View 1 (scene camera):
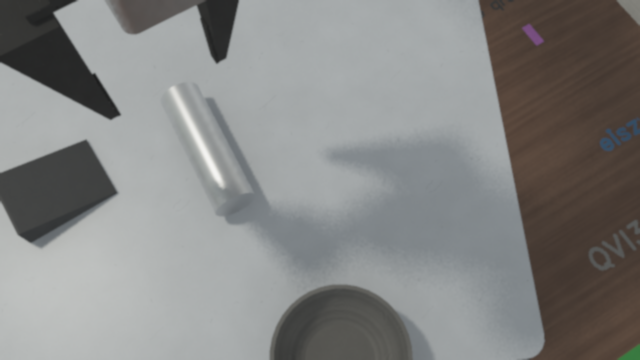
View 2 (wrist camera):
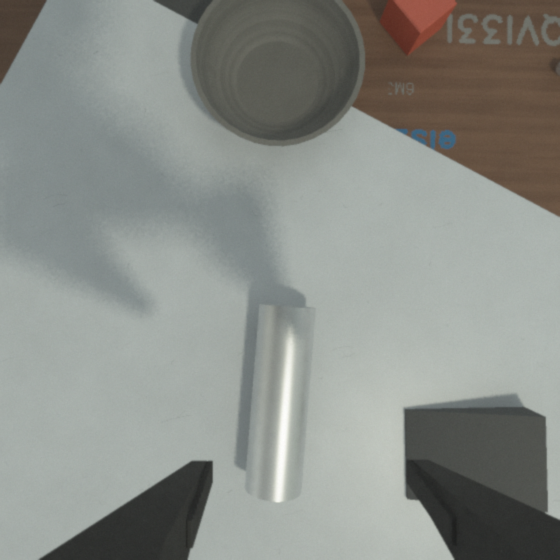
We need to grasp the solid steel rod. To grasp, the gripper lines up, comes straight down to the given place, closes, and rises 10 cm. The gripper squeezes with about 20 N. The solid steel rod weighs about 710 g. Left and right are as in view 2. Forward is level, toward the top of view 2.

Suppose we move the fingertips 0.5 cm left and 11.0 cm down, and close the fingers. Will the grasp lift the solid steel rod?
Yes.

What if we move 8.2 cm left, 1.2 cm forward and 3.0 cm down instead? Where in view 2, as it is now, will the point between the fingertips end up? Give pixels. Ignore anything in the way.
[104, 413]

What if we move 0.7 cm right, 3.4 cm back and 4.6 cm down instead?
[316, 506]
